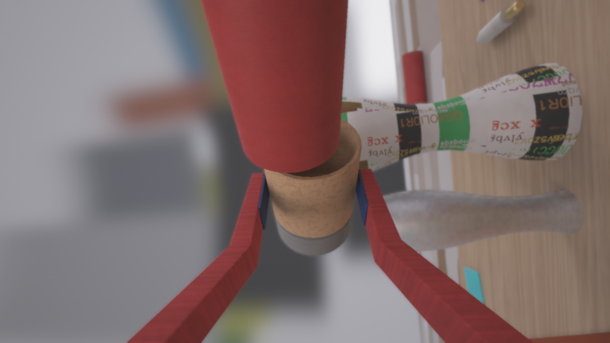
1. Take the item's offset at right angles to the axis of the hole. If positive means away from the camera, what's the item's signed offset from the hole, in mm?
-7 mm
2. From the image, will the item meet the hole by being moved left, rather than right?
No
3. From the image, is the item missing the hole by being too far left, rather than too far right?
Yes
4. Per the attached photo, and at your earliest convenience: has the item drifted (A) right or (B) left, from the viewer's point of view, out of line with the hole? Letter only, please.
B
